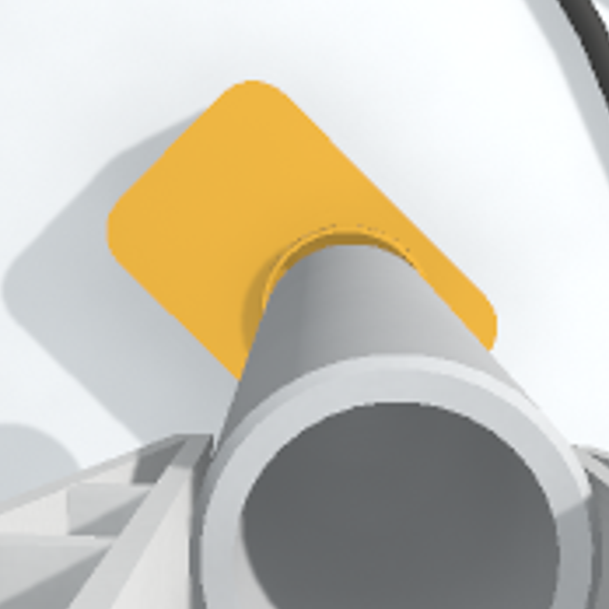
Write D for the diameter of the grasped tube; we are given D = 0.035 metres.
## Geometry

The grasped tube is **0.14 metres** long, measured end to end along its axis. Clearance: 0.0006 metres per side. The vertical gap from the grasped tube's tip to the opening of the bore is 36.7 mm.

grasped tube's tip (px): (351, 334)
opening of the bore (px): (346, 313)
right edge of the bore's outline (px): (427, 313)
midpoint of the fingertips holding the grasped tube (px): (381, 499)
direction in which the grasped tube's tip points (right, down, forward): [0.02, -0.13, 0.99]
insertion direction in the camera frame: [0.01, -0.13, 0.99]
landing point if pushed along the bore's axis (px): (346, 311)
